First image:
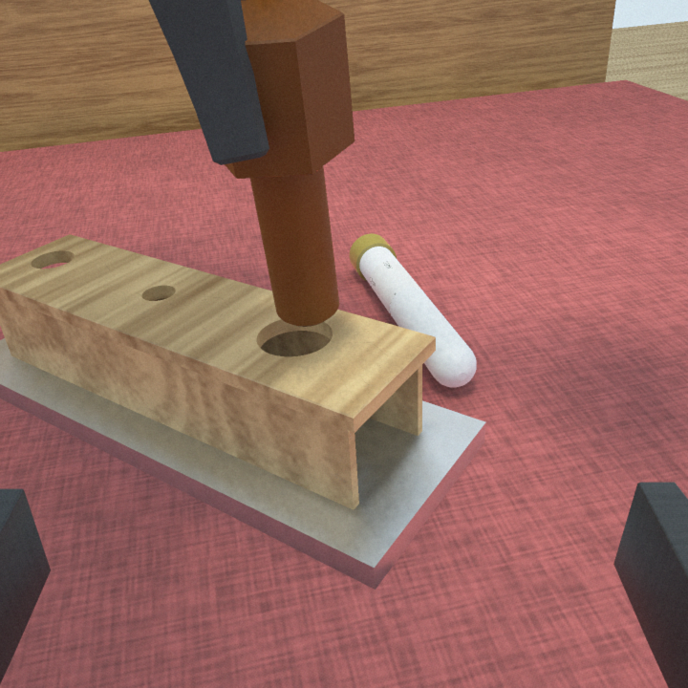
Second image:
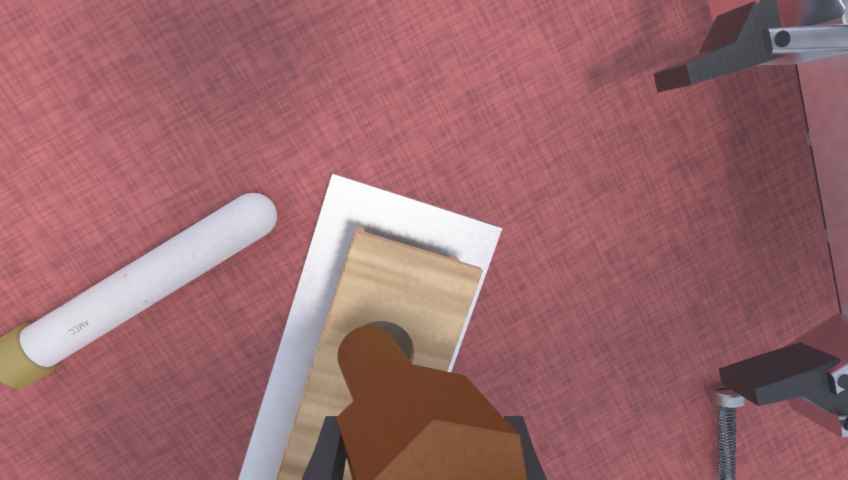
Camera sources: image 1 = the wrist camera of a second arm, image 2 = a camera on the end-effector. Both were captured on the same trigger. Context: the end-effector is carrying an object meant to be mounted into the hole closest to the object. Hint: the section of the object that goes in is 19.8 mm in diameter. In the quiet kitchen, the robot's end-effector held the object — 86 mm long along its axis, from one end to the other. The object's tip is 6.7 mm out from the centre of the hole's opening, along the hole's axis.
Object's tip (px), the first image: [308, 310]
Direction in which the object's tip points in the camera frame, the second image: [-0.29, -0.17, 0.94]
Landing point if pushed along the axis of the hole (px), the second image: [365, 344]
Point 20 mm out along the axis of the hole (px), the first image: [288, 278]
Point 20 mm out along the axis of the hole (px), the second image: [383, 378]
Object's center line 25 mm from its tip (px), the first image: [297, 242]
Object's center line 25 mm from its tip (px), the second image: [383, 382]
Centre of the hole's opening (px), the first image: [294, 335]
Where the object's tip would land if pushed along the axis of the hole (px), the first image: [310, 328]
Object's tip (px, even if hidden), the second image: [366, 352]
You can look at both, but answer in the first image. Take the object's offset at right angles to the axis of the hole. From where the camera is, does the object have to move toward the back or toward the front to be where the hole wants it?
front
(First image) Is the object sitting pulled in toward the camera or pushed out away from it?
Pushed out away from the camera, 3.3 mm.
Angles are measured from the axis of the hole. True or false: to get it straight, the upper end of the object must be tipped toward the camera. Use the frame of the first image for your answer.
False
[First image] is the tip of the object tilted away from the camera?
yes
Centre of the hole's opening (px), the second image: [380, 353]
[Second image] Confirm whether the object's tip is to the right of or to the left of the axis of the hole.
Left
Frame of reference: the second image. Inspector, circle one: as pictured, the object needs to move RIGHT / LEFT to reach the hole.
Right
